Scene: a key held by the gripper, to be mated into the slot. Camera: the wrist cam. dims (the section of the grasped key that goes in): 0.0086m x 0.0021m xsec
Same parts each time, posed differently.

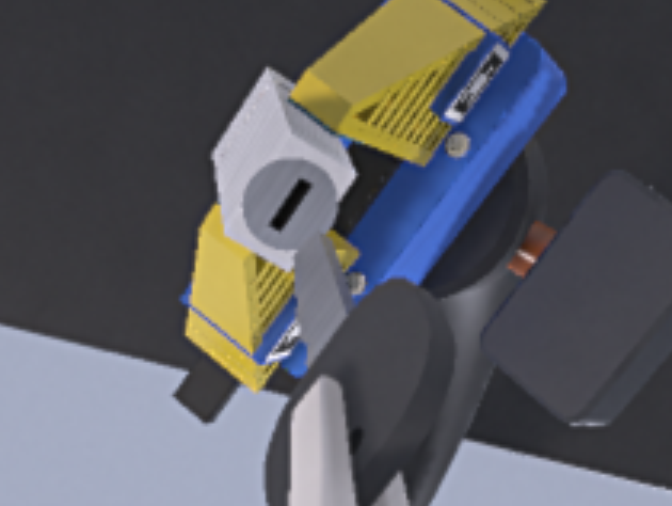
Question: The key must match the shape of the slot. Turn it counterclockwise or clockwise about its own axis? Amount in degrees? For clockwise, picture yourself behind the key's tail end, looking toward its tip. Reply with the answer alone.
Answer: 0°
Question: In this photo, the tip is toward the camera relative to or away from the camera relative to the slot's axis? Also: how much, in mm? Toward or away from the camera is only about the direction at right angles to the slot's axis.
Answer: 0 mm
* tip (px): (304, 253)
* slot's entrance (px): (290, 205)
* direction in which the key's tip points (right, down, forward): [-0.07, -0.49, 0.87]

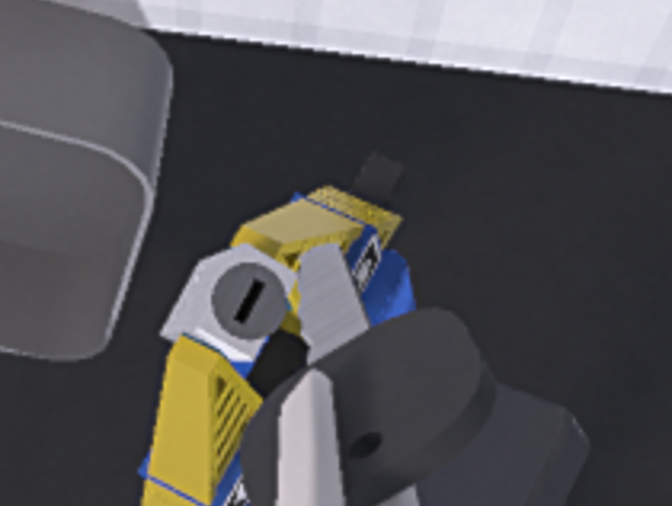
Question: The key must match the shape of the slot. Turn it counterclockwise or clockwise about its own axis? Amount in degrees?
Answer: counterclockwise, 24°
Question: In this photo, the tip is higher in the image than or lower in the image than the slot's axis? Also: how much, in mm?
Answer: higher, 3 mm
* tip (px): (311, 257)
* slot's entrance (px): (249, 301)
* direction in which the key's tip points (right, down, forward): [-0.07, -0.49, 0.87]

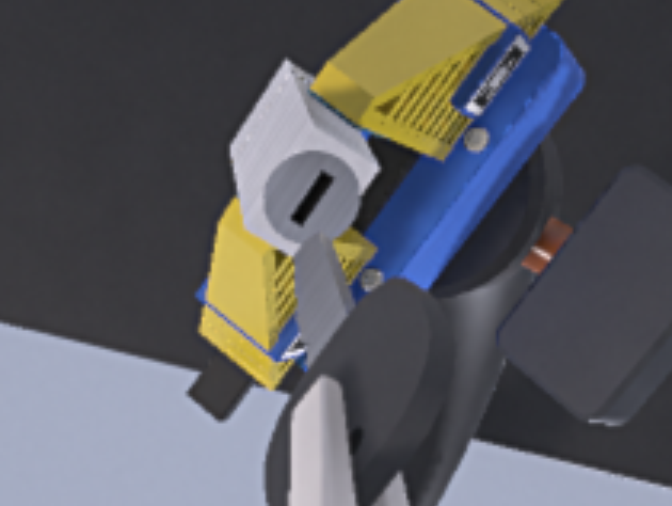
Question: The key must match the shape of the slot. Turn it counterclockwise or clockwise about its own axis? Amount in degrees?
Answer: 0°
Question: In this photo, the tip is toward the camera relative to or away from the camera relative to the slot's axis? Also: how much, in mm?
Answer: away, 1 mm
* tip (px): (304, 253)
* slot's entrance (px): (311, 198)
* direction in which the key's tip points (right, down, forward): [-0.07, -0.49, 0.87]
